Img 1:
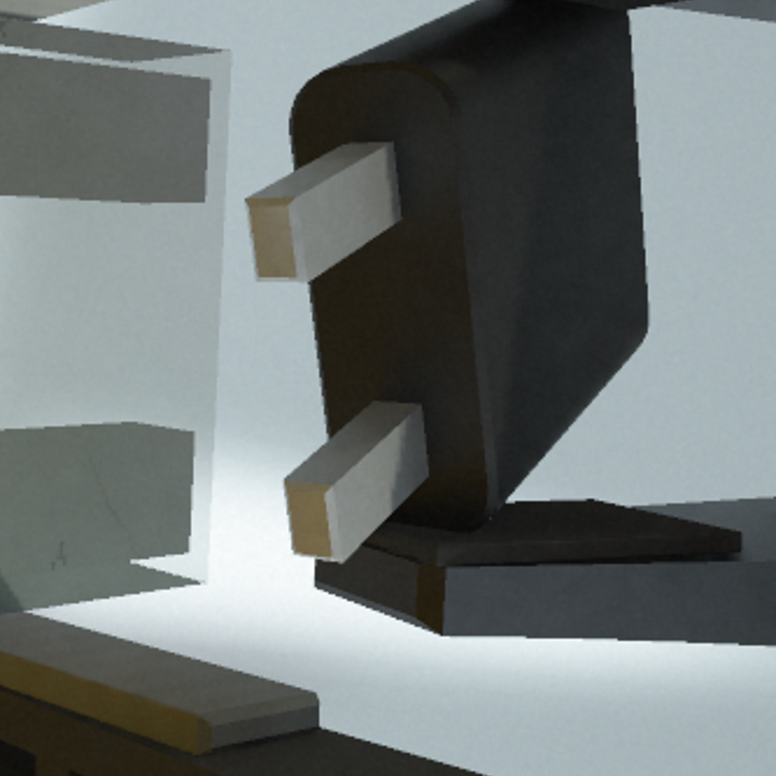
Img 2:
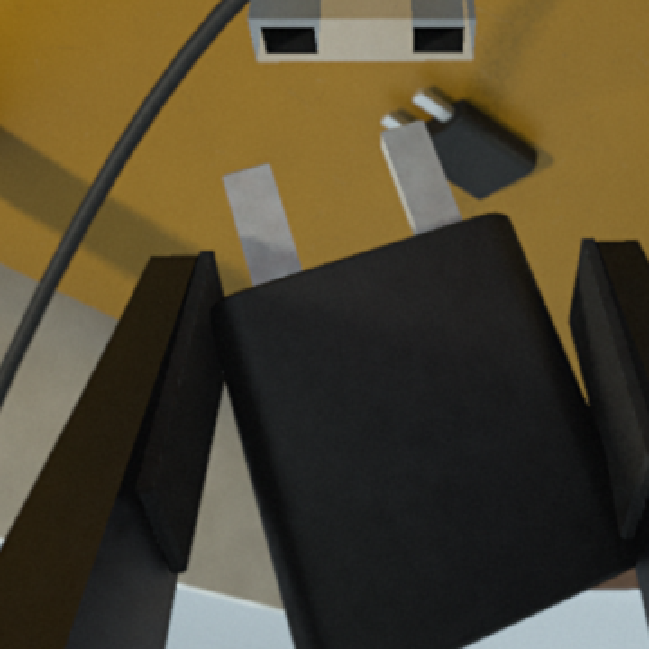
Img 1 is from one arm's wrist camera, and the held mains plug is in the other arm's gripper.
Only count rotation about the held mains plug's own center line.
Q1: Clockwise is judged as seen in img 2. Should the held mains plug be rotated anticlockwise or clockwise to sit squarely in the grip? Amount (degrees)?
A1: 2° anticlockwise
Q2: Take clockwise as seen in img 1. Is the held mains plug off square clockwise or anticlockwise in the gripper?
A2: Anticlockwise
